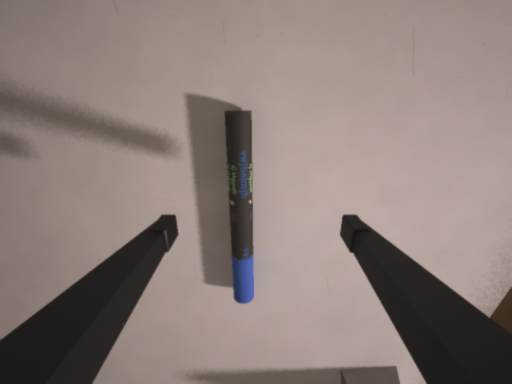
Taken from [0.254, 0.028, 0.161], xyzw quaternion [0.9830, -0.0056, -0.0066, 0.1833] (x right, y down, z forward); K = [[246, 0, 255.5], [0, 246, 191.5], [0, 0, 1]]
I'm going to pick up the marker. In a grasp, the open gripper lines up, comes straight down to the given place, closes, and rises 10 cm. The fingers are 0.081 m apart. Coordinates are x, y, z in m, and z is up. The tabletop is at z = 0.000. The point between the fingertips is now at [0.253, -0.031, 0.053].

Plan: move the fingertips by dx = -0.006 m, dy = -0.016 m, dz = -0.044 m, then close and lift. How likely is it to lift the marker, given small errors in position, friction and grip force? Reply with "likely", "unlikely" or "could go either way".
could go either way
